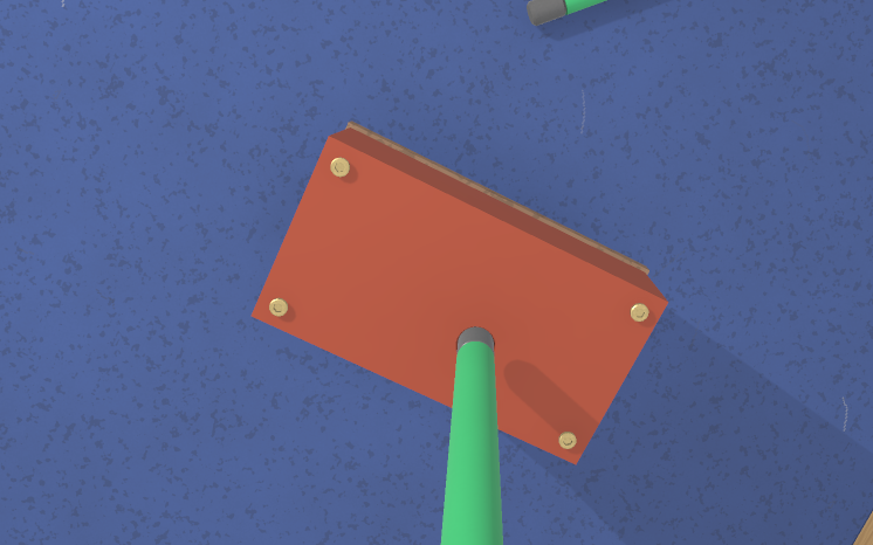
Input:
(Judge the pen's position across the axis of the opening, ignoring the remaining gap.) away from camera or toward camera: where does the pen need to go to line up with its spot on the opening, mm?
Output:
away from camera, 2.8 mm
